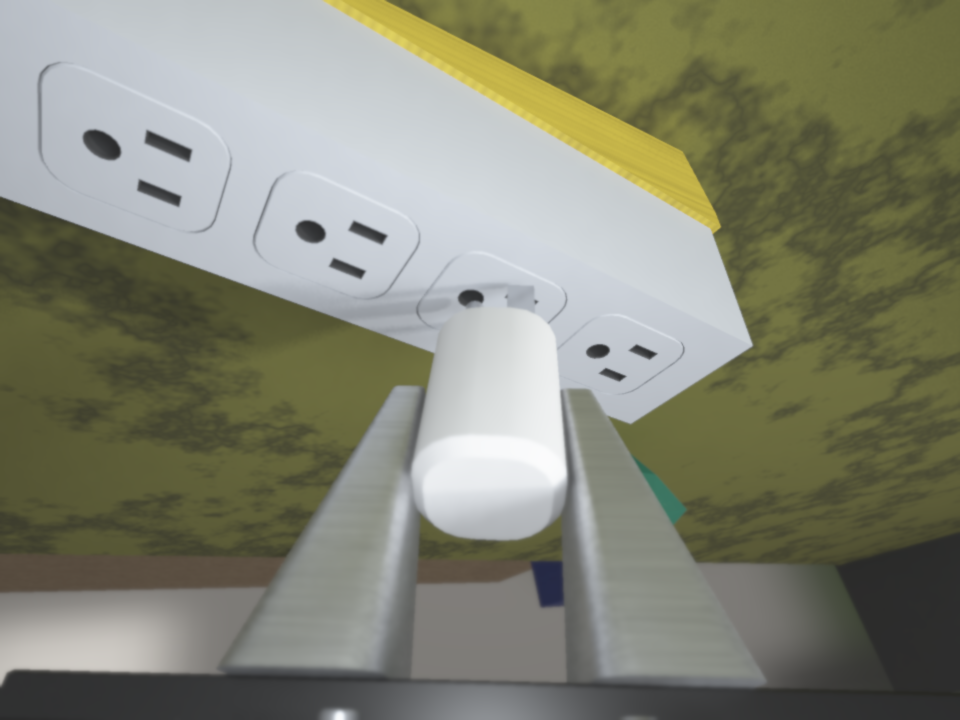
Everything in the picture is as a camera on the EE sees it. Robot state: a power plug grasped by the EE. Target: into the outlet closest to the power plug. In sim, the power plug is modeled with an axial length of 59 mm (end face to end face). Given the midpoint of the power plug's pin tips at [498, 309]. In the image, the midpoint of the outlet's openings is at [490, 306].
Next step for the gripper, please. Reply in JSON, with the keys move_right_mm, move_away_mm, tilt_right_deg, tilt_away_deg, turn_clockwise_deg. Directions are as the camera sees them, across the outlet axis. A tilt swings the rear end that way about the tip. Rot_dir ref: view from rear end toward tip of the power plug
{"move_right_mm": -2.0, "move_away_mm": 2.9, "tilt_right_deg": 3, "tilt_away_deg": 15, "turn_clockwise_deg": 32}
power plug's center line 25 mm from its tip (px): [495, 371]
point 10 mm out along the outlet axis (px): [491, 337]
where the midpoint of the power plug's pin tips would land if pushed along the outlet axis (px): [498, 298]
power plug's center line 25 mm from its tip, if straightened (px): [500, 392]
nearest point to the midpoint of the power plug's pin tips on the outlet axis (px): [490, 317]
